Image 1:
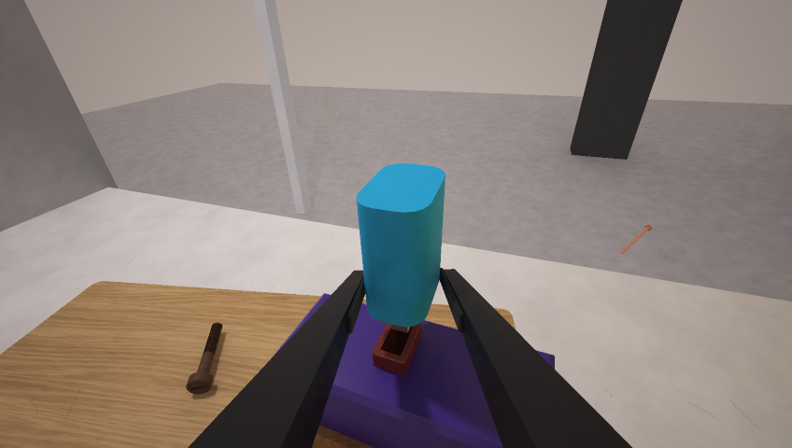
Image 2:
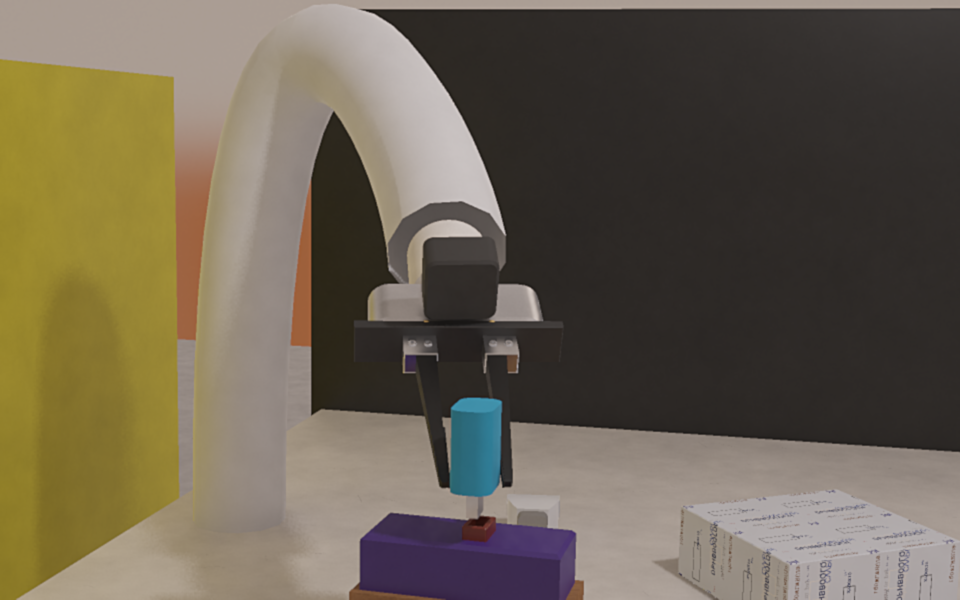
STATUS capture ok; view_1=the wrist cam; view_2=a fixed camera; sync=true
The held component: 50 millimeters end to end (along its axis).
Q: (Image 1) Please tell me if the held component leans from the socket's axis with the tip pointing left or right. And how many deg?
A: 0°
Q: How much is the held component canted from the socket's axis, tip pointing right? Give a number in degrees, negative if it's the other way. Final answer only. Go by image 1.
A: 0
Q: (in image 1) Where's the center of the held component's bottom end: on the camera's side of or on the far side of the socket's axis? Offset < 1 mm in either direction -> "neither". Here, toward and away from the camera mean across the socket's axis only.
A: far side
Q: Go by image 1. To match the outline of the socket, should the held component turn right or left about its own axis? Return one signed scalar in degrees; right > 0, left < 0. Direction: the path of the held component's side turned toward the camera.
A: -2
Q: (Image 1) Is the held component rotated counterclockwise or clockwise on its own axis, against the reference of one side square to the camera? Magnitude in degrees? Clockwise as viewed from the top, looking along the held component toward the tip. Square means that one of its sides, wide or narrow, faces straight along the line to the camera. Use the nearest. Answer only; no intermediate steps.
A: clockwise, 18°
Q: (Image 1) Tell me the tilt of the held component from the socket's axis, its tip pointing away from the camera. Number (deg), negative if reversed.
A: 0
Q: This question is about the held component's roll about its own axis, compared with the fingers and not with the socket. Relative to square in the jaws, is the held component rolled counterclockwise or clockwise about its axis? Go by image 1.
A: clockwise
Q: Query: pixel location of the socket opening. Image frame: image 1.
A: (398, 335)
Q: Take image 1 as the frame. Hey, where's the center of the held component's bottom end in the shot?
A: (405, 317)
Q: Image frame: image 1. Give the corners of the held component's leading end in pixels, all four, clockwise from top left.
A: (403, 304), (417, 307), (407, 332), (392, 329)
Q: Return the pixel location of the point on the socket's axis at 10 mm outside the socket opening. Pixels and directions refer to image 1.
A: (397, 315)
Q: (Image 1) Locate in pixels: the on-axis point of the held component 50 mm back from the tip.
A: (403, 184)
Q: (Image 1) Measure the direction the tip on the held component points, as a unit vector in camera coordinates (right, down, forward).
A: [0.02, 0.85, 0.52]
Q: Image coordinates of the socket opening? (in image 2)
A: (479, 521)
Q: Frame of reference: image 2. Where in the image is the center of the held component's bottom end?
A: (474, 514)
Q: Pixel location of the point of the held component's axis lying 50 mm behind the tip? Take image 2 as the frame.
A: (476, 405)
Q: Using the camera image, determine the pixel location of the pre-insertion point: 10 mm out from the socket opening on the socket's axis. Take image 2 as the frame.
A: (479, 499)
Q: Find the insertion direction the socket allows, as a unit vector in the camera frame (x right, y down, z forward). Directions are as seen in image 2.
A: [-0.02, 0.99, 0.13]
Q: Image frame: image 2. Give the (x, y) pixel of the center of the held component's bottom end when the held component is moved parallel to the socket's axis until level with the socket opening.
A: (474, 524)
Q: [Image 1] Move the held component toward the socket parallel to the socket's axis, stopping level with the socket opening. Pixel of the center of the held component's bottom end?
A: (405, 326)
